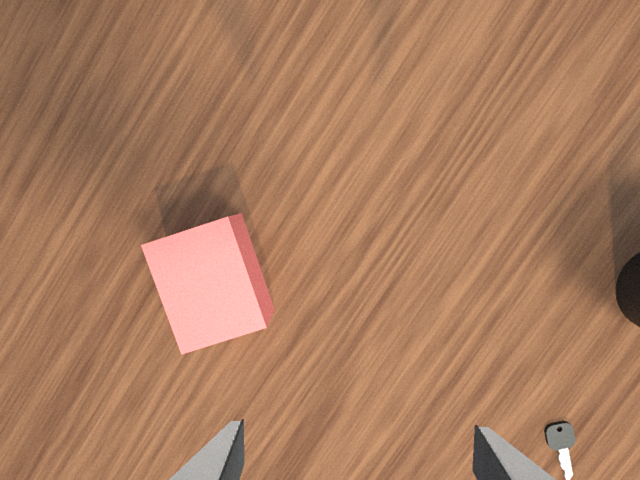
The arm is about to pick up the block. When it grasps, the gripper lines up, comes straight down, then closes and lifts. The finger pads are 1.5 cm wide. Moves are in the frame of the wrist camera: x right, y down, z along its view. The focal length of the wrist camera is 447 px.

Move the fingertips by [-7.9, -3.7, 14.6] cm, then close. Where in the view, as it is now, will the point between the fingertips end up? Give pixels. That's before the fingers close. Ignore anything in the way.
[211, 280]

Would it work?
Yes

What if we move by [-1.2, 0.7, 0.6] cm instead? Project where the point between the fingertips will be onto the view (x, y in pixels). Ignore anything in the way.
[318, 459]

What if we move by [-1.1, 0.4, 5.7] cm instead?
[321, 393]

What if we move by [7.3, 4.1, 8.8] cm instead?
[488, 445]

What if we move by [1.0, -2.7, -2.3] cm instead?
[408, 378]
